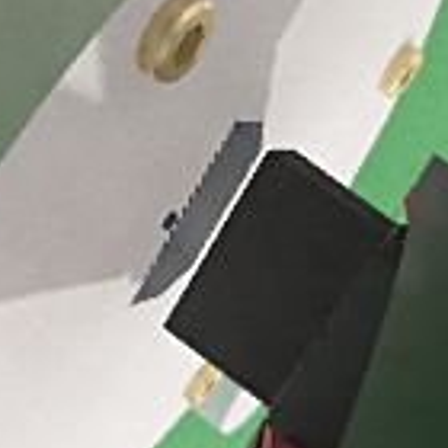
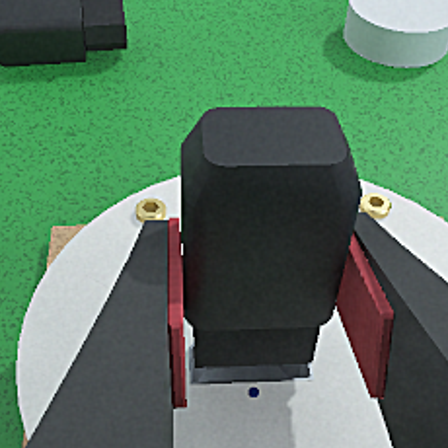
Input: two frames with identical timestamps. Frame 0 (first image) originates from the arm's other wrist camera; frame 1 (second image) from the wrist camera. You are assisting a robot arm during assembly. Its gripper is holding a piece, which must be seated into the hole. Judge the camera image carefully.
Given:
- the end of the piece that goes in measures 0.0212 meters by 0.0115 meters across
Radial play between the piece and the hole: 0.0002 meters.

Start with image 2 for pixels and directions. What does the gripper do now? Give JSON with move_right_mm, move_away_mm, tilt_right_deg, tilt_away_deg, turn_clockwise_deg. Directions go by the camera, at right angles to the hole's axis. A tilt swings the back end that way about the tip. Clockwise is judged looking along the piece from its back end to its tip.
{"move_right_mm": 0.0, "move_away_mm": 0.0, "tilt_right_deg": 0, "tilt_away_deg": 0, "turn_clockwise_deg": 0}
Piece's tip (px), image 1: (233, 235)
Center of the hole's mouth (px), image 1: (204, 212)
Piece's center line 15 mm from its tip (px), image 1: (349, 321)
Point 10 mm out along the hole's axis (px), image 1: (280, 269)
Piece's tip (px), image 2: (250, 340)
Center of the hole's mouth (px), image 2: (249, 352)
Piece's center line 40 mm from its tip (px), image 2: (268, 177)
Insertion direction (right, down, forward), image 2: [-0.03, 0.68, 0.73]
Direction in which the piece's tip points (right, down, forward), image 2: [-0.03, 0.68, 0.73]
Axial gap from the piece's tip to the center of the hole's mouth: 4 mm
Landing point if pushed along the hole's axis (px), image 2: (249, 352)
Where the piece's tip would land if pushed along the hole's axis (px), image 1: (203, 213)
